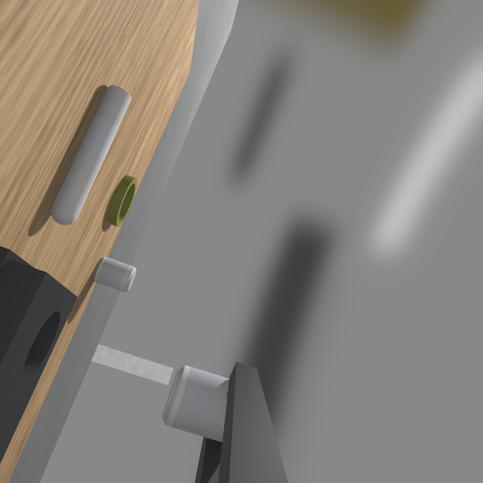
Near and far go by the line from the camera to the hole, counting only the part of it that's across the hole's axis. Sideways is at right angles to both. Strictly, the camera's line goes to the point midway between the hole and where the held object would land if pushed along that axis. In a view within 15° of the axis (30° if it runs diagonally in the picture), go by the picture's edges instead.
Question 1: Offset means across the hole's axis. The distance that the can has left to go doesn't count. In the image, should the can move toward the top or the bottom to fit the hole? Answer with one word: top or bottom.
top

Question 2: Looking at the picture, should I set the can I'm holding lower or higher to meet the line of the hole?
higher

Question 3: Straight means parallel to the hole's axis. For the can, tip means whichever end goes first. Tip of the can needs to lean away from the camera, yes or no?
No
